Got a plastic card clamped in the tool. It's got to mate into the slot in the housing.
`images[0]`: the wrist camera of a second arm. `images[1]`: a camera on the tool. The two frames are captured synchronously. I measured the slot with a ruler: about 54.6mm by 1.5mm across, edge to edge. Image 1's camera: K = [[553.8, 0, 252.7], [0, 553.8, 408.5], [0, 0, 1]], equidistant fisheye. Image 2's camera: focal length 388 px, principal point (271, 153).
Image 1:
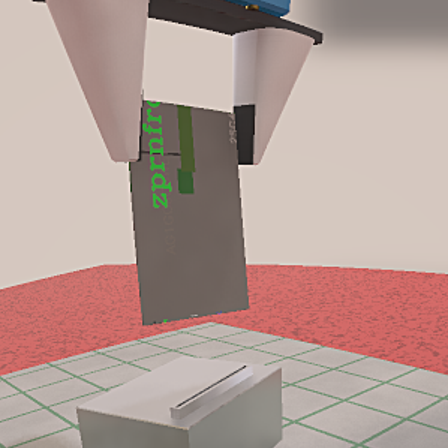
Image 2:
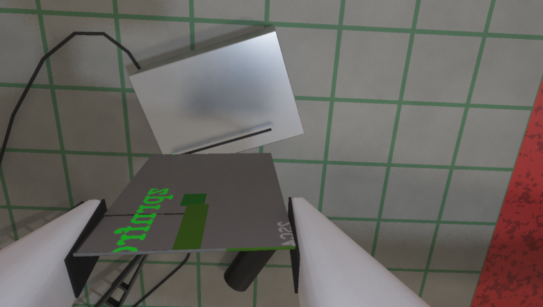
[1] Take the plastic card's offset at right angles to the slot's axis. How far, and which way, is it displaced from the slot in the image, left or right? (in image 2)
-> 3.0 mm left
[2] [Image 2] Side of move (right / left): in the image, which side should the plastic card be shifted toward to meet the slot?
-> Right
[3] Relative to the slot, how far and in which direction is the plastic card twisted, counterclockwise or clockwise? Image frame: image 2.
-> It's twisted 17.2° clockwise.
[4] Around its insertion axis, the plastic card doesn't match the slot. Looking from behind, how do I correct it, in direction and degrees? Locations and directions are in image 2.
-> Counter-clockwise by 17.2°
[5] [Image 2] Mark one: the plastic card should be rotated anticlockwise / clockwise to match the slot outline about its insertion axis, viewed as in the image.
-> anticlockwise
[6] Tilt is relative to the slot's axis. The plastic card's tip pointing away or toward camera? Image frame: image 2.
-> away
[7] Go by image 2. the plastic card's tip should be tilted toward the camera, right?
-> yes
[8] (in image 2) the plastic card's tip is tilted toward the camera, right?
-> no
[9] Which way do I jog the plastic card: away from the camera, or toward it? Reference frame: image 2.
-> away
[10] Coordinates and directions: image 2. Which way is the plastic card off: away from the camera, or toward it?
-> toward
